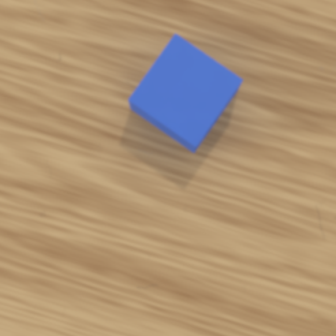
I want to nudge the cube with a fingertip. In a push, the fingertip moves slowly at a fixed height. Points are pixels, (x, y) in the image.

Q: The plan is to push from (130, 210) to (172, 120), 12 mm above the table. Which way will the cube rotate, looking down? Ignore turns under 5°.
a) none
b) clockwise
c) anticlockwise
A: a
